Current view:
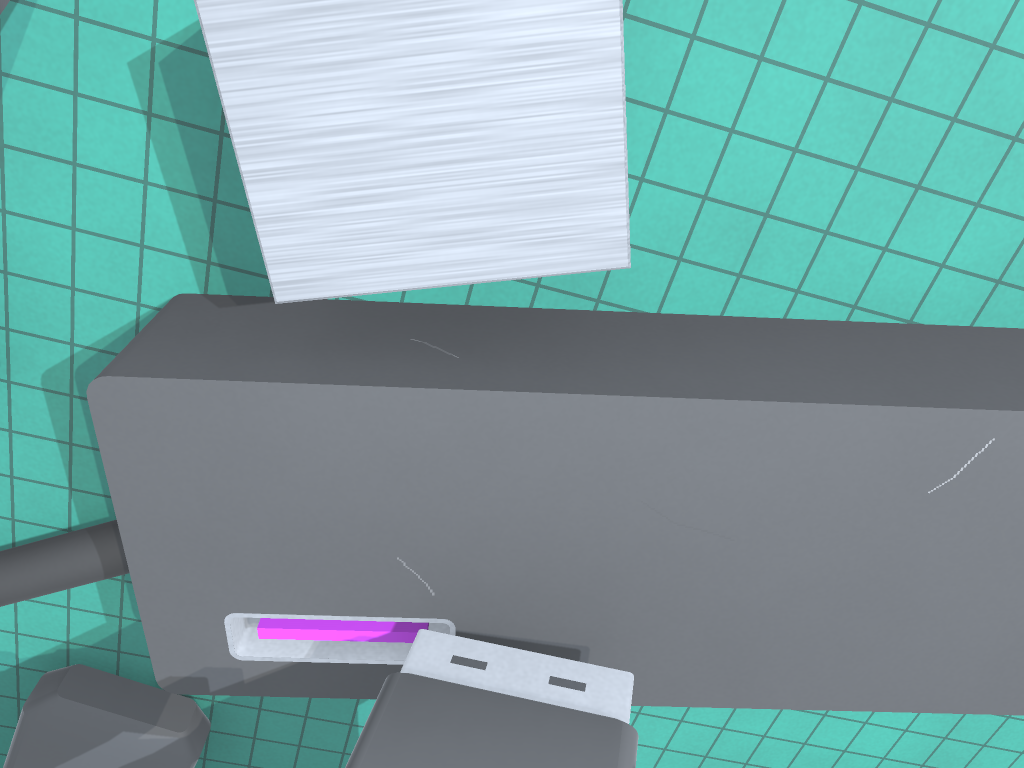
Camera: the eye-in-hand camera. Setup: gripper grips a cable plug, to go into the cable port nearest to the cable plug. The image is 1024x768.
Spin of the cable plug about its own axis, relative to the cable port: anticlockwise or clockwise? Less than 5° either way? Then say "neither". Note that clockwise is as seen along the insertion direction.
neither
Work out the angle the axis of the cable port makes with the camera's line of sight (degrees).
48°
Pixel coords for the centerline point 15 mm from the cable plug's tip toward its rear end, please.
(498, 757)
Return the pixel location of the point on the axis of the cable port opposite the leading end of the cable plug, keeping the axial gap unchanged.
(335, 664)
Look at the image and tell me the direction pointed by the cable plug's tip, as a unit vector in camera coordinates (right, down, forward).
[0.22, -0.45, 0.87]
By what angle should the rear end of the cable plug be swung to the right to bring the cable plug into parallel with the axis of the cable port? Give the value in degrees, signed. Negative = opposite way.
13
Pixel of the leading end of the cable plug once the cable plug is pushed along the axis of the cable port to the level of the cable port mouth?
(522, 642)
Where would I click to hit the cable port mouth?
(341, 639)
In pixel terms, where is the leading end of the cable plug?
(522, 667)
